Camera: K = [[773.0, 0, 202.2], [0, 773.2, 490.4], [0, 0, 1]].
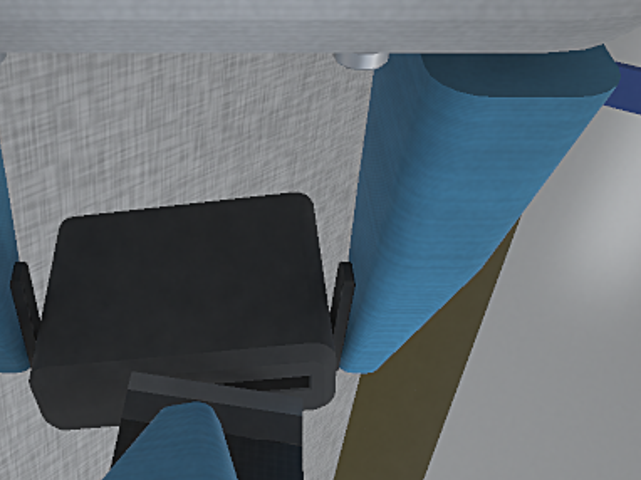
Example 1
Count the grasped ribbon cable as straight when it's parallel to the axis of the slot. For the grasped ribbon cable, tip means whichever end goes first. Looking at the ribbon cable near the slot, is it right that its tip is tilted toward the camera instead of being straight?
No
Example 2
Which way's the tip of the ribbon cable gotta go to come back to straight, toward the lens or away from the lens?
Toward
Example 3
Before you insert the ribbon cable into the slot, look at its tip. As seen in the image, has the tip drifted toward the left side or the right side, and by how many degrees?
The right side, 4.0 degrees
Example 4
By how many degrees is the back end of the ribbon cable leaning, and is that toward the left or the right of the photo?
4.0°, toward the left.
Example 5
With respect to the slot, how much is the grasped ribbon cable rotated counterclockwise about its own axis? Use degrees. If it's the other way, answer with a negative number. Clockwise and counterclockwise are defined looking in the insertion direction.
-14.5
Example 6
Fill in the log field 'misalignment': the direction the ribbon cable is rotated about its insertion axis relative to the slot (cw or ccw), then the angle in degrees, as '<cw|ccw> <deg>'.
cw 14.5
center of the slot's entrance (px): (220, 390)
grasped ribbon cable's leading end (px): (216, 387)
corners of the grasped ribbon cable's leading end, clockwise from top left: (131, 371), (302, 397), (300, 403), (131, 377)
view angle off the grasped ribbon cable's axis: 39.4°
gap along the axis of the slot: 2 mm
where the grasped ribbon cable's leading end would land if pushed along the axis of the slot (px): (216, 378)
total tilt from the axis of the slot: 7.1°
